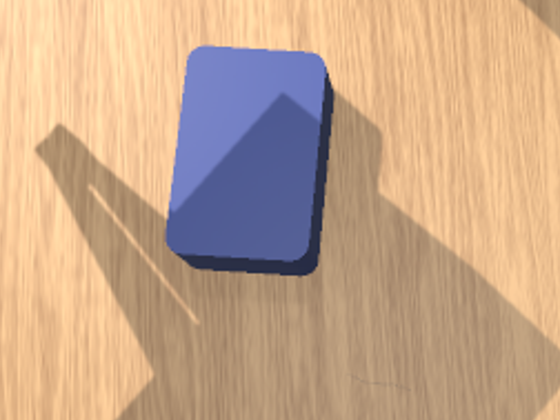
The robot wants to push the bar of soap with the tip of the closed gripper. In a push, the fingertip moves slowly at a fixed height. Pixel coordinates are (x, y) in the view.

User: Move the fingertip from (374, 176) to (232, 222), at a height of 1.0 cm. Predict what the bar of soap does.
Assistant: It slides, and turns clockwise by about 40° (seen from above).
